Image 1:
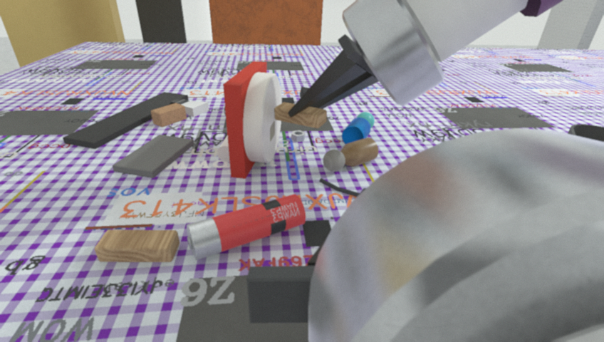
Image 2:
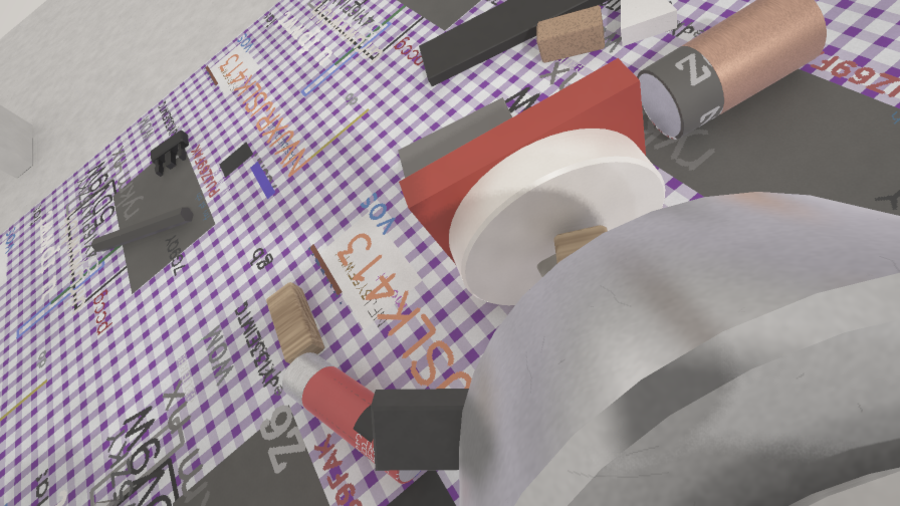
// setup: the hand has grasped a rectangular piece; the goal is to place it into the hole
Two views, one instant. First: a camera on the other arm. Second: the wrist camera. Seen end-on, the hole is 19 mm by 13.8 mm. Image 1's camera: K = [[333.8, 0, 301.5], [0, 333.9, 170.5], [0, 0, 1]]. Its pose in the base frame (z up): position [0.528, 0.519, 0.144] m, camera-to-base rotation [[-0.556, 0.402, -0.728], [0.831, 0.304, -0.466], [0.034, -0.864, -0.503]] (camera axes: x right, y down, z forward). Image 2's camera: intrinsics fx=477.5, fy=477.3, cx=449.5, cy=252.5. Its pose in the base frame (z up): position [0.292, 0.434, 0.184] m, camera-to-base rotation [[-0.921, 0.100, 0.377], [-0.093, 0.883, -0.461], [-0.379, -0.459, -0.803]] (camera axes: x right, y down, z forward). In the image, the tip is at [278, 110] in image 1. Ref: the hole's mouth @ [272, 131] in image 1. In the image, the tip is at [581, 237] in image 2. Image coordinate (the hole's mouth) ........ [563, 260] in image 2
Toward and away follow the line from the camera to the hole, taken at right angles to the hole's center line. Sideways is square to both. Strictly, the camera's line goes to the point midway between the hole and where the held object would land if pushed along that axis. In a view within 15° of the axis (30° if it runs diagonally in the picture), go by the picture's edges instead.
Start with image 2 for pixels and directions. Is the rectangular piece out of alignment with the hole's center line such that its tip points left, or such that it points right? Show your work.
Tip at [581, 237]
10 mm back along its center line: [586, 263]
If it were straight, that would be at [596, 260]
The difference has a component of 10.1 px left
At about 3.26 px/mm, that's 10.1 / 3.26 = 3.1 mm
Its rear end leans asin(3.1 / 10) = 18° that way, so its tip points right
So: Right
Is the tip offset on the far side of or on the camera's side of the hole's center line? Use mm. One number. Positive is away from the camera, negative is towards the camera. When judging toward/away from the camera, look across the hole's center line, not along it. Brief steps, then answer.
Image 2: tip at [581, 237], hole at [563, 260]
Image 1: tip at [278, 110], hole at [272, 131]
Let g be the gap along the axis, d the offset away from image 2's camera, and s the offset to the right in image 2
s ≈ 9.3 mm
In image 2 it looks -3.9 mm out along the axis: 0.88 g + 0.48 d - 0.01 s = -3.9
In image 1 it looks -17.6 mm across the axis (down is positive): 0.87 d - 0.49 s = -17.6
Solving: g = 3.9 mm, d = -15.0 mm
So: -15.0
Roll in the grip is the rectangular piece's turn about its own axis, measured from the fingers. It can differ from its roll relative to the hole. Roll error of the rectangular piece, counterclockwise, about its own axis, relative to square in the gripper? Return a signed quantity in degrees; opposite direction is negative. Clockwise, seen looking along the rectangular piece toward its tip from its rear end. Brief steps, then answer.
Across its tip, its midline runs from [559, 241] to [604, 232]
Square in the fingers, that would run from [559, 237] to [603, 236]
So it's rolled about 22° counterclockwise
So: 22
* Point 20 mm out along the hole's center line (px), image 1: [295, 133]
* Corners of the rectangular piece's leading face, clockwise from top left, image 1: [274, 108], [283, 103], [283, 113], [274, 118]
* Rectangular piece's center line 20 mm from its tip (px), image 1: [299, 114]
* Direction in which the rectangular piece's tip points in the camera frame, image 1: [-0.89, -0.23, 0.39]
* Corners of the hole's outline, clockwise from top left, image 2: [535, 264], [584, 239], [590, 257], [543, 280]
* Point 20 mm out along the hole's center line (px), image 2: [589, 306]
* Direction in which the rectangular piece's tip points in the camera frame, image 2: [0.00, -0.85, 0.52]
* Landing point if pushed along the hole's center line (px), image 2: [576, 228]
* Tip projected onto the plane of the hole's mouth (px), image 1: [274, 110]
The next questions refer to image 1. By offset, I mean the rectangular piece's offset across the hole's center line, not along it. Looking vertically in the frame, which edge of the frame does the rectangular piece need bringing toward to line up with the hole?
The bottom edge
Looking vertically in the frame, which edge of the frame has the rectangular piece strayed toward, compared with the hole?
The top edge
